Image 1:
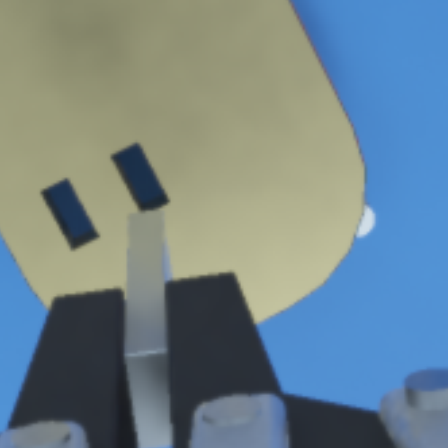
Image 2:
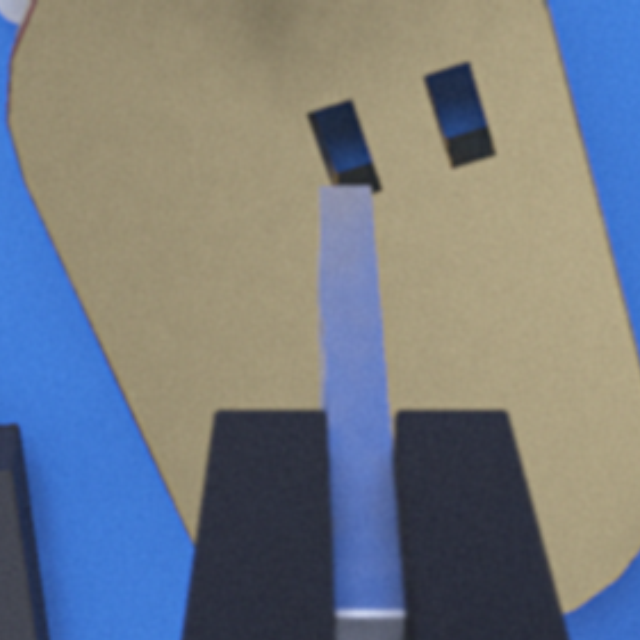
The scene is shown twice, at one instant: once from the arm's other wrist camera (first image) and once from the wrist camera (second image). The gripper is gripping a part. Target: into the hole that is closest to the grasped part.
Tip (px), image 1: (151, 247)
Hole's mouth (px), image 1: (140, 179)
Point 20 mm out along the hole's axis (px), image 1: (139, 217)
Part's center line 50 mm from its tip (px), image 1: (153, 389)
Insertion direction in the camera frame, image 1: [0.01, -0.23, 0.97]
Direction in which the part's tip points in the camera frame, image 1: [0.00, -0.22, 0.98]
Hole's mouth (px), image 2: (345, 152)
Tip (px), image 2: (343, 238)
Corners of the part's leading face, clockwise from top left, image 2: (318, 185), (371, 185), (367, 289), (316, 289)
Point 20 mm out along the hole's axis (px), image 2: (353, 257)
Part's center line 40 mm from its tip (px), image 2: (360, 539)
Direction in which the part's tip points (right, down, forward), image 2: [0.00, -0.62, 0.78]
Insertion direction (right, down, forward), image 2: [-0.01, -0.61, 0.79]
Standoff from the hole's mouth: 22.8 mm
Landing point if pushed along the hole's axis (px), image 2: (335, 119)
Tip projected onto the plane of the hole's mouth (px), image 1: (150, 201)

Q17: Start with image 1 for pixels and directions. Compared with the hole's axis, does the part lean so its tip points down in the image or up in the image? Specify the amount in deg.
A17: Down, 1 degree

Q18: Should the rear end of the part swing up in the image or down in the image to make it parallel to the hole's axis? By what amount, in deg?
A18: Down, 1 degree

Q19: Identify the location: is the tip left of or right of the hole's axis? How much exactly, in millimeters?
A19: Right, 1.5 mm

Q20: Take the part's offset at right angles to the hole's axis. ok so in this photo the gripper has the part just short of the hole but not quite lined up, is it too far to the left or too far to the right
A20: too far to the right

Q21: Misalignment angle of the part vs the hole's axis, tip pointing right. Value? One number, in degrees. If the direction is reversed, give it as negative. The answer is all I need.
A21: 0

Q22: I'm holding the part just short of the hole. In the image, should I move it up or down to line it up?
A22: up

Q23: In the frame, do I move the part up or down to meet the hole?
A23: up

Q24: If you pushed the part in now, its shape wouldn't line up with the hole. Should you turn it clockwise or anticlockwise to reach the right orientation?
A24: Turn it anticlockwise.

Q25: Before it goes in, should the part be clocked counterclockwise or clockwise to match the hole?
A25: counterclockwise
